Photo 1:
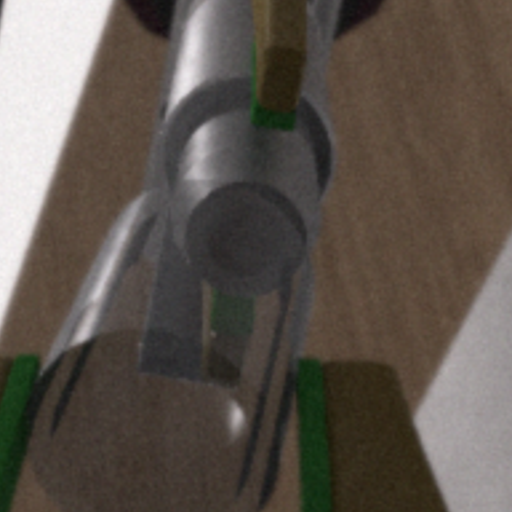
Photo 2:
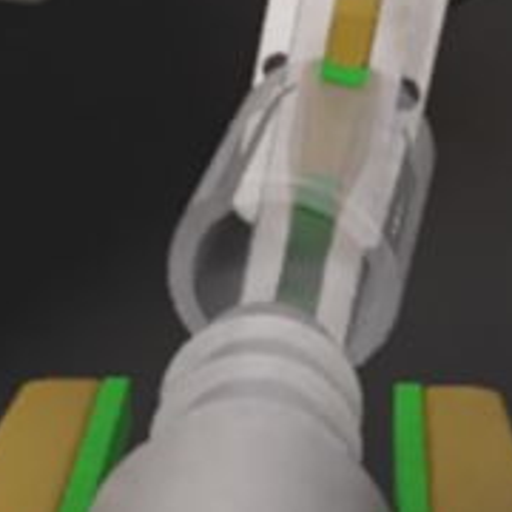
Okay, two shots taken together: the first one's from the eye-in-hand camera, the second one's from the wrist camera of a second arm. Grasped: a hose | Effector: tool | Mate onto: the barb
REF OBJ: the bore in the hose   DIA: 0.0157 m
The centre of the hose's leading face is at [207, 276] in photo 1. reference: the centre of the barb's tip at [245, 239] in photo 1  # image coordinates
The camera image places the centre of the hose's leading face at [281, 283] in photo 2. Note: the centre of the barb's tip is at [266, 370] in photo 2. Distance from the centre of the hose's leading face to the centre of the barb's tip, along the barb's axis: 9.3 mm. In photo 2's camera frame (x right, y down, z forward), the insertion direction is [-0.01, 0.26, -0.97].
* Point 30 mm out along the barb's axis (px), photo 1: [242, 375]
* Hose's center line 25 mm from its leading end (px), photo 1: [154, 433]
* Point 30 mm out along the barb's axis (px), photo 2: [284, 228]
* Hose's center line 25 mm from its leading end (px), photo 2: [330, 156]
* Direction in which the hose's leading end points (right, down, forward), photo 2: [-0.15, 0.35, -0.92]
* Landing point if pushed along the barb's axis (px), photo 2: [275, 332]
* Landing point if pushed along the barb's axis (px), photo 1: [210, 240]
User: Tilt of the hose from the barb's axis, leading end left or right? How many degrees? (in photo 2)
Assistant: Left, 7.2°
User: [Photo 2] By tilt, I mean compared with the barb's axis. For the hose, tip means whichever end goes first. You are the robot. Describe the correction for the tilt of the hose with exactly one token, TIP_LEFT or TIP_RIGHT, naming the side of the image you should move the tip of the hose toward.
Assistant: TIP_RIGHT
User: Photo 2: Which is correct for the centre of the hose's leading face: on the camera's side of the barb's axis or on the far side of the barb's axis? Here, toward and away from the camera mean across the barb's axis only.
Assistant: Camera's side
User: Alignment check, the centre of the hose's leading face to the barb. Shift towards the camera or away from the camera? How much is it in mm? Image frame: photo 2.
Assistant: Away, 3.4 mm
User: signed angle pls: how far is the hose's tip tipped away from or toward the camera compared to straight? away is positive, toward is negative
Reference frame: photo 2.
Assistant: +7.1°
